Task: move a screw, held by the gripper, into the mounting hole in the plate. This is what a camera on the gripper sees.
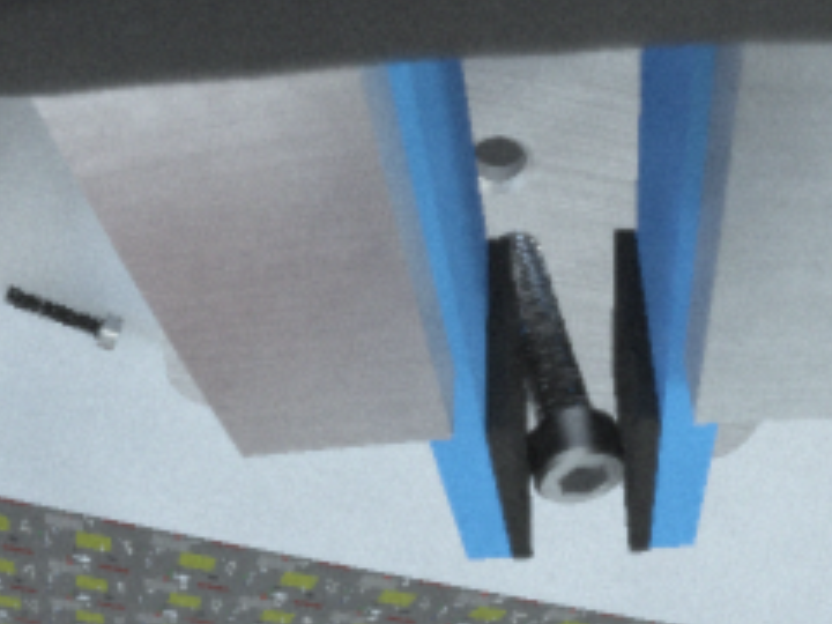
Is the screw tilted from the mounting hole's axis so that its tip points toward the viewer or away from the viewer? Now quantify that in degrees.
away, 2.3 deg

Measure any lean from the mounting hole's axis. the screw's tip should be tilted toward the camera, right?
yes
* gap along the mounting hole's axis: 13.9 mm

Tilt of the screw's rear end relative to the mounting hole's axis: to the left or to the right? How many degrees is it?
right, 10.6 deg

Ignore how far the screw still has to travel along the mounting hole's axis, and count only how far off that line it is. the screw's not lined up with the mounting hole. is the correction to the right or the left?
to the left

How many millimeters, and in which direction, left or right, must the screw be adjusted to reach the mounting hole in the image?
2.1 mm, left
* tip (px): (514, 248)
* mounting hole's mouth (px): (497, 165)
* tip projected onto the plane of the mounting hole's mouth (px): (514, 175)
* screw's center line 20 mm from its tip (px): (552, 374)

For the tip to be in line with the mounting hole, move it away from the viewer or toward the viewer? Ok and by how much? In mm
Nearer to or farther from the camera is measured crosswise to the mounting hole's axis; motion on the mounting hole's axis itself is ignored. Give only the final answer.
toward, 1.7 mm

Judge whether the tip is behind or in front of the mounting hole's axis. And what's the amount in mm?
behind, 1.7 mm
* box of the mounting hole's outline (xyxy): [468, 142, 526, 186]
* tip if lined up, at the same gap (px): (496, 238)
